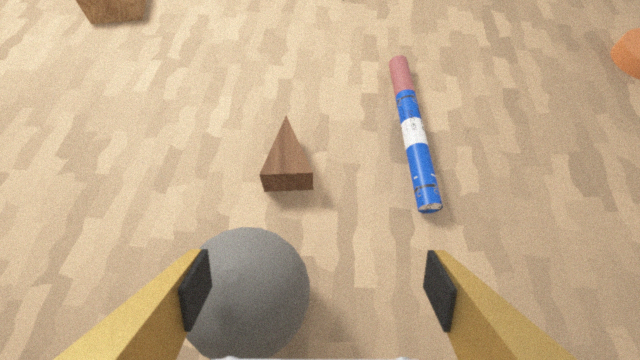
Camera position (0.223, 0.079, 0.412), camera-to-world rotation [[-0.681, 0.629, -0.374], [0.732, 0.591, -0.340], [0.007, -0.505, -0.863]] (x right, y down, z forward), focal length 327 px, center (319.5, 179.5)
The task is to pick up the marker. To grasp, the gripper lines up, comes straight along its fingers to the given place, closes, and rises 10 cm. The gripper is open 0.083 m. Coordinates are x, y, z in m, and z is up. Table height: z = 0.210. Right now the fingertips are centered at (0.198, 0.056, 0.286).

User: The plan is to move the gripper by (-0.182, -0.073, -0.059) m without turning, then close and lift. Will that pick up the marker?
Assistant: Yes.

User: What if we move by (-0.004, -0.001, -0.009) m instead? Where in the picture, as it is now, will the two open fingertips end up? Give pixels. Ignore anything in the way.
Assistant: (223, 265) and (422, 265)

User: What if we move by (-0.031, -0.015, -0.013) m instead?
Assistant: (252, 205) and (427, 205)

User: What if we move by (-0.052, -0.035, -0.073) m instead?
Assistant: (271, 205) and (394, 206)

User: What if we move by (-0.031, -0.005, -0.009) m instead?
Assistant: (263, 215) and (447, 216)
